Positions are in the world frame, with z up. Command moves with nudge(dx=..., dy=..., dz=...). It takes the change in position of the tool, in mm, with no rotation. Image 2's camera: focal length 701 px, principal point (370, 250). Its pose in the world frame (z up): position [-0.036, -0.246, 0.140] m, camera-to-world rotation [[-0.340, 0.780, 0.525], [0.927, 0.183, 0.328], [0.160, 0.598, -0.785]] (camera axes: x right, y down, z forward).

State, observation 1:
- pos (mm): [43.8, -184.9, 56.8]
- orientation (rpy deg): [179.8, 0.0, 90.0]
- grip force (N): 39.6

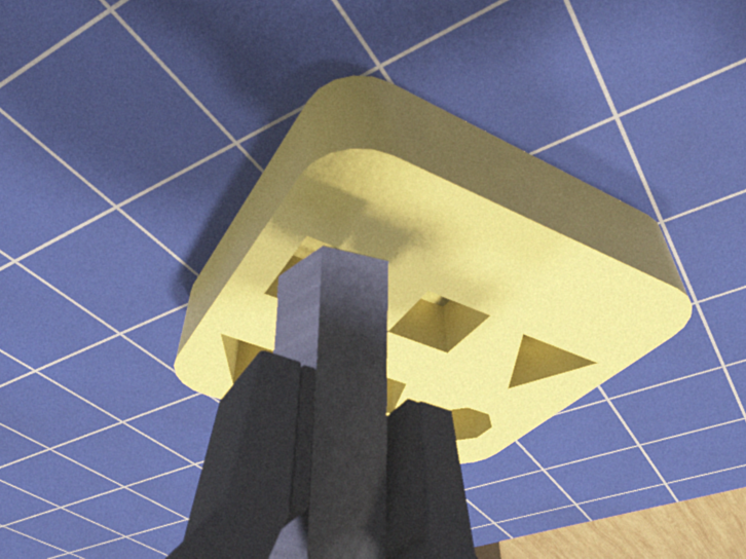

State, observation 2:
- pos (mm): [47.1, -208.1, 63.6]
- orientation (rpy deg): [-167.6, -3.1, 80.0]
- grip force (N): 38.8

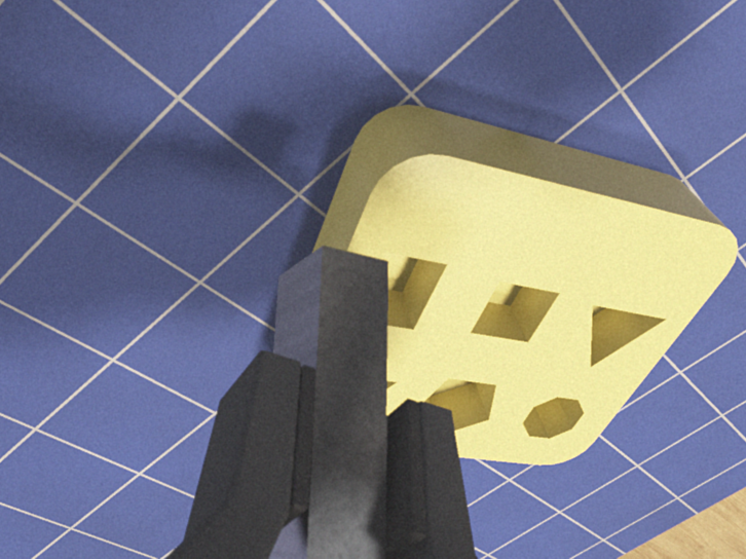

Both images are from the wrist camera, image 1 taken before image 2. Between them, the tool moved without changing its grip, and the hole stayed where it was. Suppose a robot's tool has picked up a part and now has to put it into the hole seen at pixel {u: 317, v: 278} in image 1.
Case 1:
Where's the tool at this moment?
[47.1, -208.1, 63.6]
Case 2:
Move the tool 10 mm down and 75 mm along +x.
nudge(dx=75.0, dy=0.0, dz=-10.0)
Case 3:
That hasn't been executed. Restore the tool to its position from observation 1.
nudge(dx=-3.3, dy=23.2, dz=-6.8)
